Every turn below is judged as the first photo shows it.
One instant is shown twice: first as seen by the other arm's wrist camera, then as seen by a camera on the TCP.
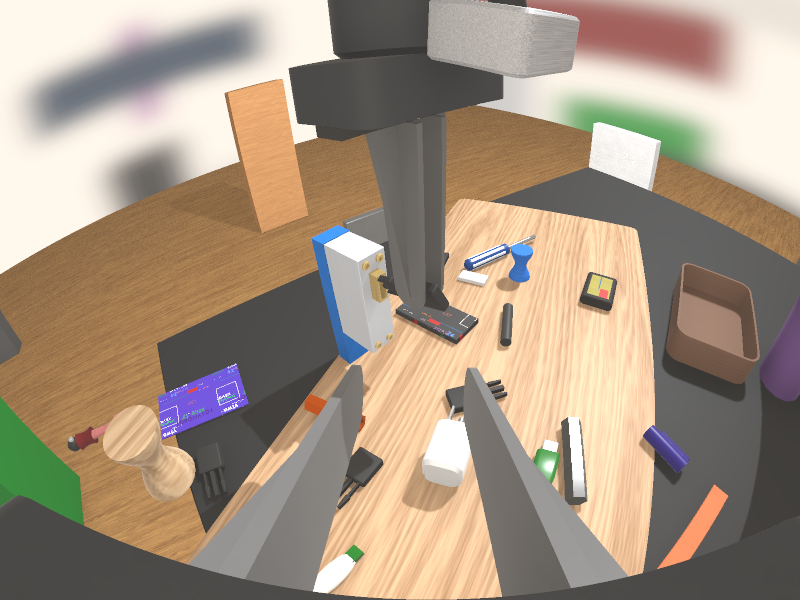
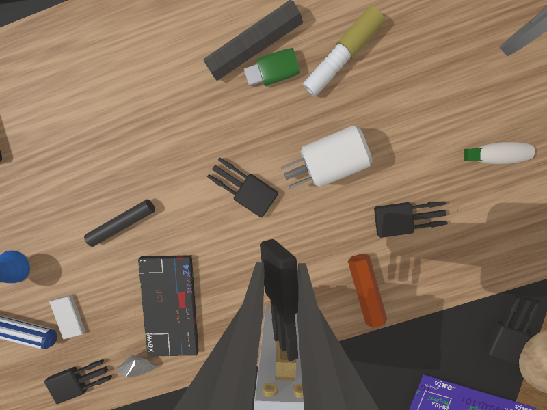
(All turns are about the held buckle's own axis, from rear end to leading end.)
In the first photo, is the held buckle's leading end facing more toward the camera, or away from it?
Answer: Away
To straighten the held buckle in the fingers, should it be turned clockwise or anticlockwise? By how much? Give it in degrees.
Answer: Clockwise, 25 degrees
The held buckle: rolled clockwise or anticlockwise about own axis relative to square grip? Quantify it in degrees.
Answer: Anticlockwise, 25 degrees
